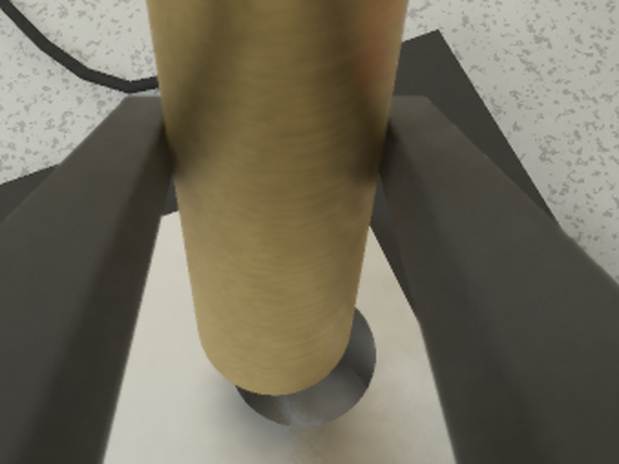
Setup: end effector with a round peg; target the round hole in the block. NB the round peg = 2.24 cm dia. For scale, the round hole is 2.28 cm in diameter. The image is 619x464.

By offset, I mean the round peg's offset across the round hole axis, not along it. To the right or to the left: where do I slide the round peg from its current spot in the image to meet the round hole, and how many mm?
To the right, 4 mm

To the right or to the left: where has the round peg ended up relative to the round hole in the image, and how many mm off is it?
To the left, 4 mm

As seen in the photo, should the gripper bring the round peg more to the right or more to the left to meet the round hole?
It should bring it more to the right.

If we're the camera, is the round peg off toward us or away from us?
away from us

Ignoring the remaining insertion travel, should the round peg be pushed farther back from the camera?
No.

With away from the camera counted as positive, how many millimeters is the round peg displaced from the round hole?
1 mm

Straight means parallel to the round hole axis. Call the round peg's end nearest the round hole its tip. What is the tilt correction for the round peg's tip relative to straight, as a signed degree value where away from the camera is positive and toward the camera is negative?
-4°

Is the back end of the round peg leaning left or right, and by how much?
Right, 3°
